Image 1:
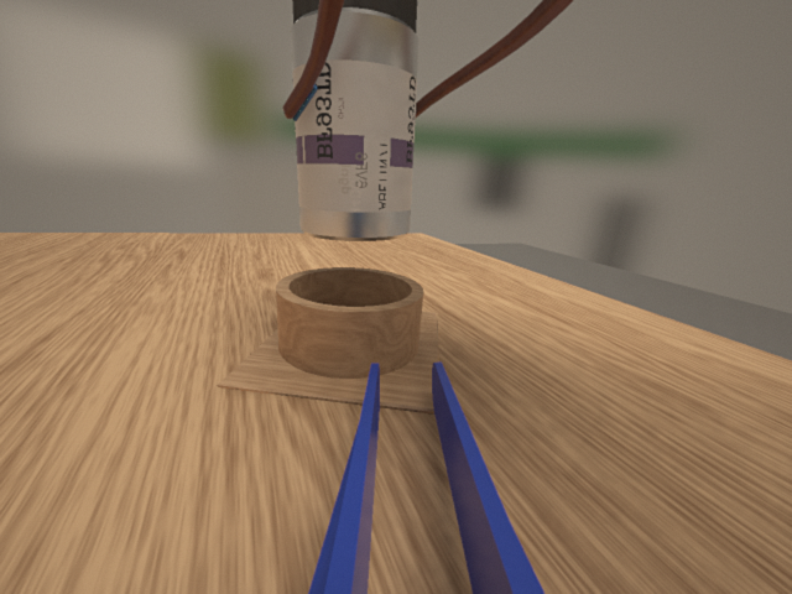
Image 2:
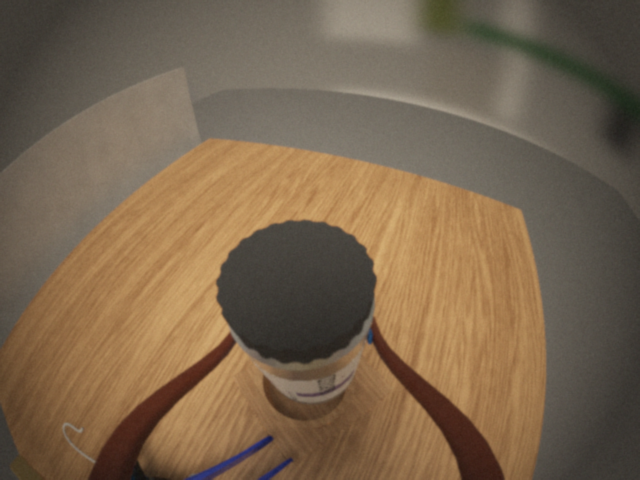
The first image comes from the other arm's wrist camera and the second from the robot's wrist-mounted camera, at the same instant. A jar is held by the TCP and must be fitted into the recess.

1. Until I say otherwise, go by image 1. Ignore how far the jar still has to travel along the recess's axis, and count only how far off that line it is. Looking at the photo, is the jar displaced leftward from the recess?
No
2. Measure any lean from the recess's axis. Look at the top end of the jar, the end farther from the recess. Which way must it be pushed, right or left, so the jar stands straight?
Right
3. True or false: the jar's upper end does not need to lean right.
false
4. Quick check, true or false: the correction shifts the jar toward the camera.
True
